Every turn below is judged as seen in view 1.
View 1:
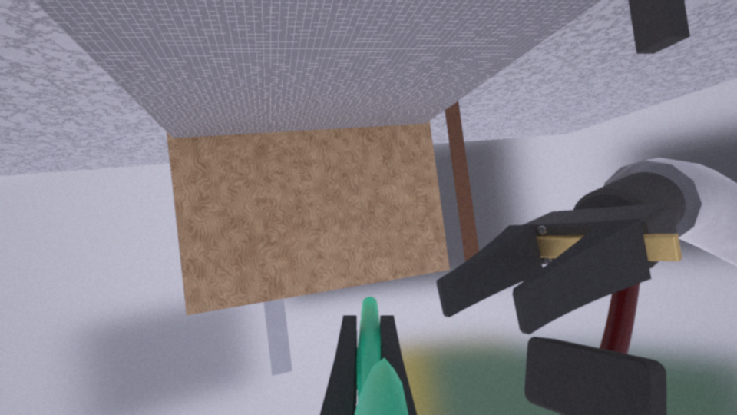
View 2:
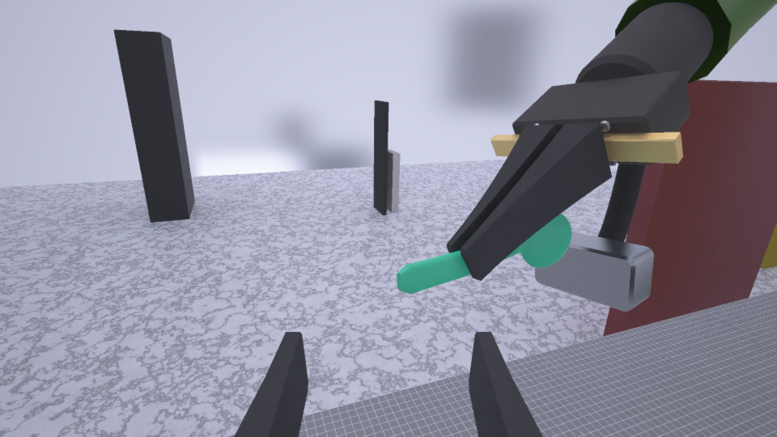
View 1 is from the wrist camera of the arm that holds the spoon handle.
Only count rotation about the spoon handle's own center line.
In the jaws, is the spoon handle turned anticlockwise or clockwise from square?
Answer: clockwise

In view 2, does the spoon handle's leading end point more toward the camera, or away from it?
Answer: toward

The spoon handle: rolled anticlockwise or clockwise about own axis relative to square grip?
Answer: clockwise
